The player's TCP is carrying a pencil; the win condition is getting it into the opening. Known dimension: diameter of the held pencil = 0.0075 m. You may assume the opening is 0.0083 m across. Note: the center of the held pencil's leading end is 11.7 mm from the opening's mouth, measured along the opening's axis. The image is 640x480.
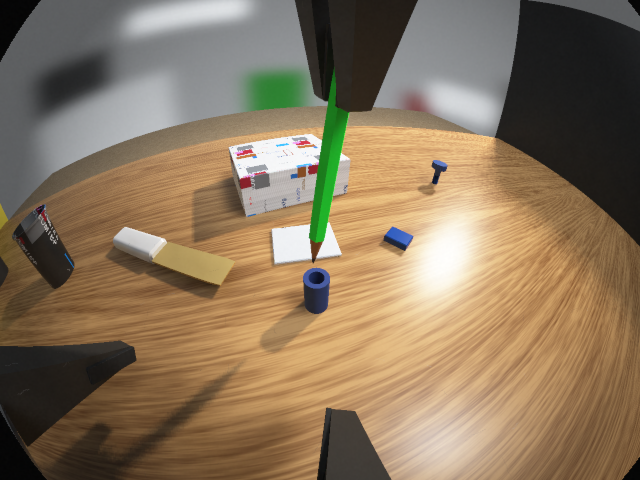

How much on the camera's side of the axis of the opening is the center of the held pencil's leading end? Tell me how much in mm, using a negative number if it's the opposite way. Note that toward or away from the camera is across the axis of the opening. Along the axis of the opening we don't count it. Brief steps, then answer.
Bottom at (313, 262), opening at (316, 277)
Gap along the axis ≈ 11.7 mm
Pushed straight in, it lands at (313, 278)
Its miss has a component of 0.8 px nearer to the camera
Scale that way ≈ 1.52 px/mm
Offset = 0.8 / 1.52 = 0.5 mm
Answer: 0.5
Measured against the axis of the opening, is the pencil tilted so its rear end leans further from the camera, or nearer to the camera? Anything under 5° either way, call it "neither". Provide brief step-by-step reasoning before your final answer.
If it were straight, the pencil would be seen about 43° from end-on
It's seen about 41° from end-on
Its rear end leans 43 - 41 = 2° nearer to the camera, so its bottom points further from the camera
Answer: neither
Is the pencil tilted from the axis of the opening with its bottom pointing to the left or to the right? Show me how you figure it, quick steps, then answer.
Bottom at (313, 262)
50 mm back along its center line: (328, 165)
If it were straight, that would be at (314, 161)
The difference has a component of 14.6 px to the right
At about 2.95 px/mm, that's 14.6 / 2.95 = 4.9 mm
Its rear end leans asin(4.9 / 50) = 6° that way, so its bottom points to the left
Answer: Left
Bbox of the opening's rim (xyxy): [308, 271, 324, 284]
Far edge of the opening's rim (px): (316, 271)
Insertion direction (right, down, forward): [-0.06, 0.76, 0.65]
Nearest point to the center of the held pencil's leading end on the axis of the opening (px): (316, 262)
